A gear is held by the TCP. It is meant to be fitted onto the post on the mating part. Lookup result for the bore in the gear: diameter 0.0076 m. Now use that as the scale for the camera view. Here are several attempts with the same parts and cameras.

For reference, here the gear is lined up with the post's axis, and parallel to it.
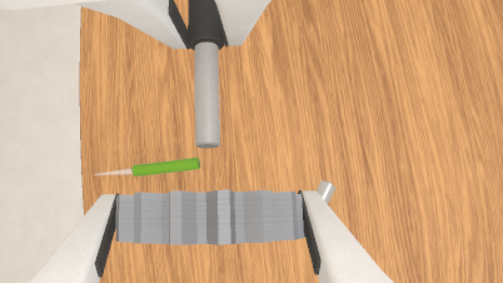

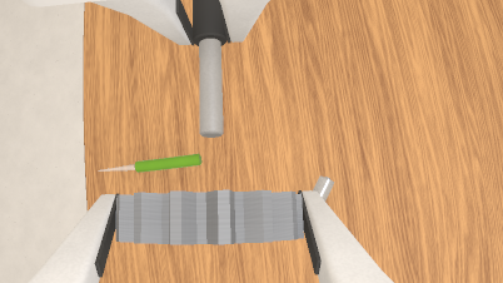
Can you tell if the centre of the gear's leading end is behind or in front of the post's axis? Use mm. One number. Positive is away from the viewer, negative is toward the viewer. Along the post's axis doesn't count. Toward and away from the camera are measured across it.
-7.7
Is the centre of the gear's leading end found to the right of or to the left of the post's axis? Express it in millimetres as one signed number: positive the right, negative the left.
-1.2
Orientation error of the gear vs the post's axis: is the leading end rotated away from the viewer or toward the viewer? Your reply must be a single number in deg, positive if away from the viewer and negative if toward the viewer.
0
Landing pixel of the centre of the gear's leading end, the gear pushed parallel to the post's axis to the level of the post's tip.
(207, 129)

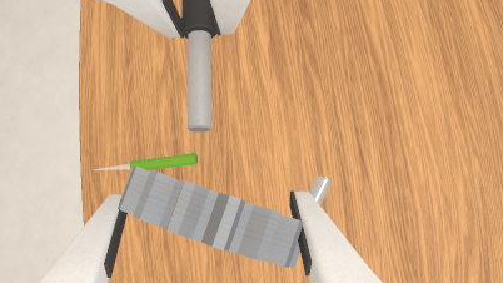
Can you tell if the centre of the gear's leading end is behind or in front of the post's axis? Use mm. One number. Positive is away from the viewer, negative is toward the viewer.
-3.2
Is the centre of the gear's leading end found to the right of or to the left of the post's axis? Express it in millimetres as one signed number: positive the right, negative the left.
+5.1
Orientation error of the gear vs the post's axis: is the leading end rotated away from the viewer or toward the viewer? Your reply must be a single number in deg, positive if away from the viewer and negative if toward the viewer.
-1
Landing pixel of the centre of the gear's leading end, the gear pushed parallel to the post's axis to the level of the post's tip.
(217, 126)

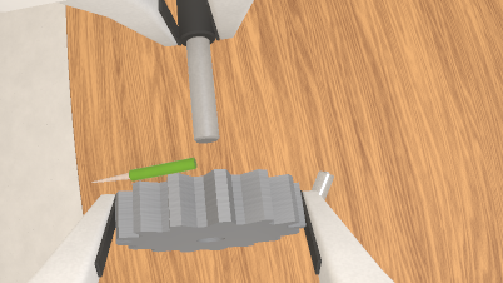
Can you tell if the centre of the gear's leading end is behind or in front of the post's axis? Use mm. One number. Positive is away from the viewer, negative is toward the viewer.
+1.2
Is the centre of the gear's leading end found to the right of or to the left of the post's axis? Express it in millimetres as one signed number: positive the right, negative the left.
-1.4
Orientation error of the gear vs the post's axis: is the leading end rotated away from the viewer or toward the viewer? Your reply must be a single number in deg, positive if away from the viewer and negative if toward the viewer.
+9
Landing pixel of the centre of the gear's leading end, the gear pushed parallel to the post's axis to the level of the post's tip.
(202, 142)

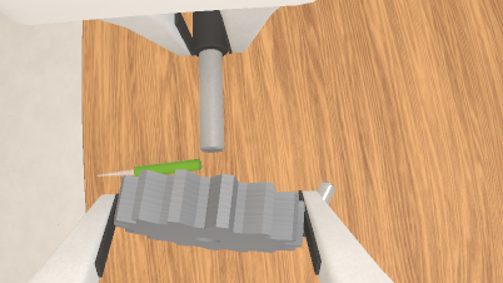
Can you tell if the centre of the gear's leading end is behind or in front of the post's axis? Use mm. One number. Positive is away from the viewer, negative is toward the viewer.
-4.3
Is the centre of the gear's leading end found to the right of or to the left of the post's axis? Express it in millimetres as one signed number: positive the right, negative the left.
-0.3
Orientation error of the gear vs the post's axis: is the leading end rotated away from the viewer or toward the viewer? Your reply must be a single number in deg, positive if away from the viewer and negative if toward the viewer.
+8
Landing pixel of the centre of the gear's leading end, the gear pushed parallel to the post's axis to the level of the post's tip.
(211, 147)

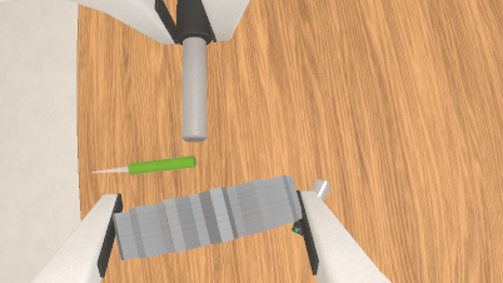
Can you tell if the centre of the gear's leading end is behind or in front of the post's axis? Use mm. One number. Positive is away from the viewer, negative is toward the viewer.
-0.7
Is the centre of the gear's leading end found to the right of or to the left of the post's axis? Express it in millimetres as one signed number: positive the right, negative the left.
+2.0
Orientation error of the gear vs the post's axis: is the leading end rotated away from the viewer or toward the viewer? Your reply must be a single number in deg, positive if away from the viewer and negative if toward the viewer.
0
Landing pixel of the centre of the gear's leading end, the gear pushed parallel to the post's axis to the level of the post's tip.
(201, 139)

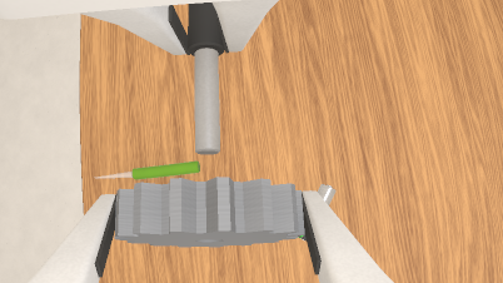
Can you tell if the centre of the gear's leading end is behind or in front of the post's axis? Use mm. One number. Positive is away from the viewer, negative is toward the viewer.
-0.2
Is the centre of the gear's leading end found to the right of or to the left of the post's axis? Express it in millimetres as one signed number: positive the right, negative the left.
0.0
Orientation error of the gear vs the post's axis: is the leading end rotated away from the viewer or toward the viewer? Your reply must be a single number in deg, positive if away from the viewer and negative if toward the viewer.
+6
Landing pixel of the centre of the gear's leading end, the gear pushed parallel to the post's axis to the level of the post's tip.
(207, 152)

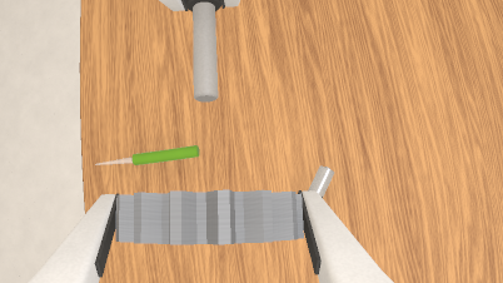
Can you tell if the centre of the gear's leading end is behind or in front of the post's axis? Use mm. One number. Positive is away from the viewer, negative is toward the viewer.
+0.1
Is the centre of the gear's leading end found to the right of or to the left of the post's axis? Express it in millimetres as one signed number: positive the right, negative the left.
0.0
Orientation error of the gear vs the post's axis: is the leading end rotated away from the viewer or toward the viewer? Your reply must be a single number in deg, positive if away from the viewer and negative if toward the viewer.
-1
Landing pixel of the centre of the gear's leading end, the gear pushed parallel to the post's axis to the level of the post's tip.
(206, 98)
